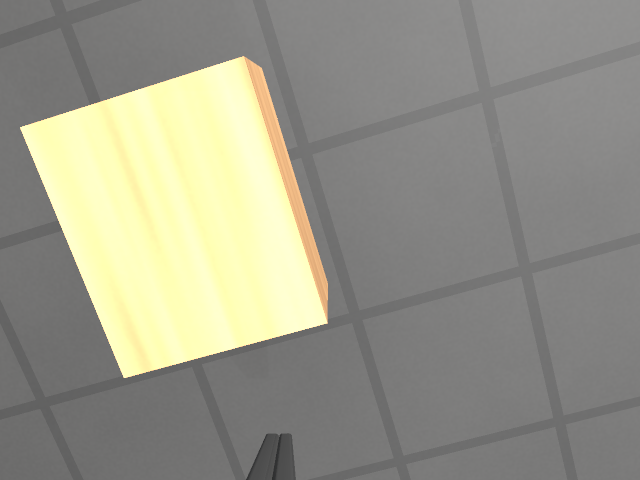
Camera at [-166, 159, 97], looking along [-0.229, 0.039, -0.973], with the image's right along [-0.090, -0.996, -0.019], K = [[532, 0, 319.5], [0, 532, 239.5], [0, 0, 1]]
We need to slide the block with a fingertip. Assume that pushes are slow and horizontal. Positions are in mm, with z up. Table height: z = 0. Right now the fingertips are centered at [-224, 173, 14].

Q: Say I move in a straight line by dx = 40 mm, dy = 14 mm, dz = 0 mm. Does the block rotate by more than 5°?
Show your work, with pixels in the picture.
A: The push goes from [280, 452] to [165, 241].
In the picture, it goes mostly up.
The center of mass is at [195, 216]. Projected to the push's height, it's at [190, 220].
The push's line passes left of the center of mass.
Pushing up, left of the center of mass, turns it clockwise.
Answer: Yes
